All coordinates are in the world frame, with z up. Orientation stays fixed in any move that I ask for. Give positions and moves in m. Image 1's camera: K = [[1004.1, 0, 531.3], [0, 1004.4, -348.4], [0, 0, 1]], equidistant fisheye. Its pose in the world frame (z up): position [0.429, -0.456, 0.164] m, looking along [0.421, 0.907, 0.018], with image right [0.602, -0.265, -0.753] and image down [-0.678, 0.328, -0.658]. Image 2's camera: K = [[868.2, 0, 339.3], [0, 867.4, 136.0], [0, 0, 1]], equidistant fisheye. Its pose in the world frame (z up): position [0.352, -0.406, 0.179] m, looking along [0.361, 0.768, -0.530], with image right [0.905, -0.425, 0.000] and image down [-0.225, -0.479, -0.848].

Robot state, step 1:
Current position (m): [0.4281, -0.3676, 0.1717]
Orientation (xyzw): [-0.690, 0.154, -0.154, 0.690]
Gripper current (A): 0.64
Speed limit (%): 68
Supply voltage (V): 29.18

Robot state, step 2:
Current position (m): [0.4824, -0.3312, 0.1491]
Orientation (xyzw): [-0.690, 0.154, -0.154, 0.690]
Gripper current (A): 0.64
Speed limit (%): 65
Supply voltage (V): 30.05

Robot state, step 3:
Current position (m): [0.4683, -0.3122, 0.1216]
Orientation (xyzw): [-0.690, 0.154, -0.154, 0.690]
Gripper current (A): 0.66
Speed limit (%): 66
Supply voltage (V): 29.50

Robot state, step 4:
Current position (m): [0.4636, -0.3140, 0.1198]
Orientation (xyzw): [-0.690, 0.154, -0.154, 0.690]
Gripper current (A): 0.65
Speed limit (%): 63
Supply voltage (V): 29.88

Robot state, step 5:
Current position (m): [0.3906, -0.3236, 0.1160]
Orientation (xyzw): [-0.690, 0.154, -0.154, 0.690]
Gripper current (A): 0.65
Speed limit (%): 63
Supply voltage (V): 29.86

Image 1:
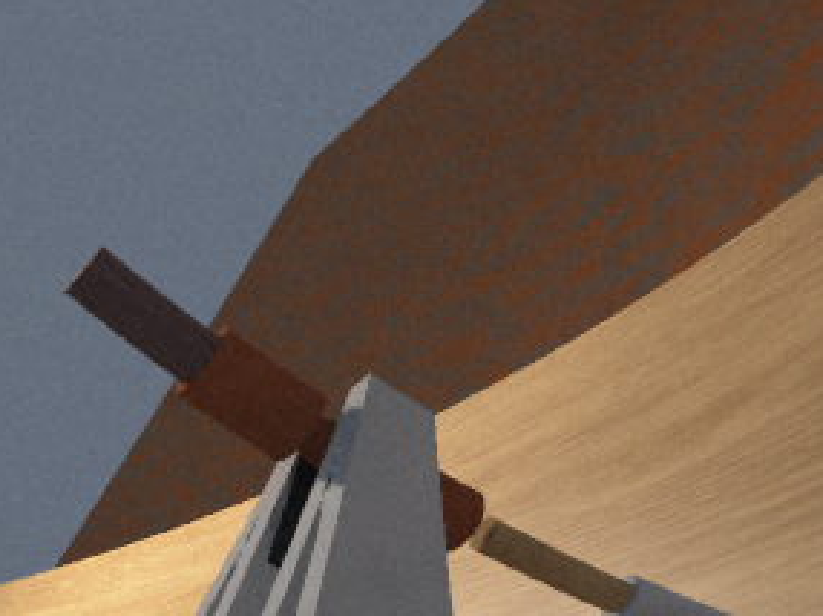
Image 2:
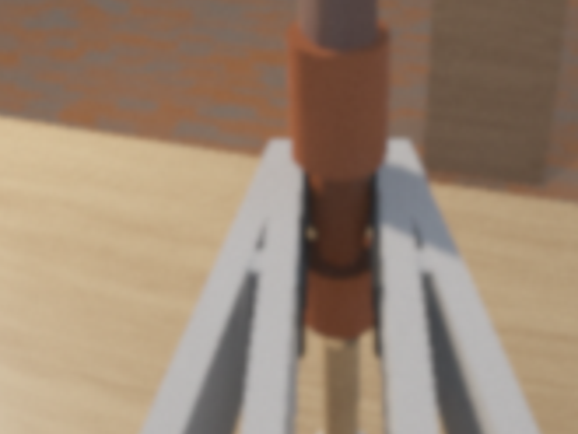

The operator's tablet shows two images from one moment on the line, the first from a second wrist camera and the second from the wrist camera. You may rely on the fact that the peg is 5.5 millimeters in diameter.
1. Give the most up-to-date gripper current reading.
0.65 A

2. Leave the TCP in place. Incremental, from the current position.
[0.0000, 0.0000, 0.0000]
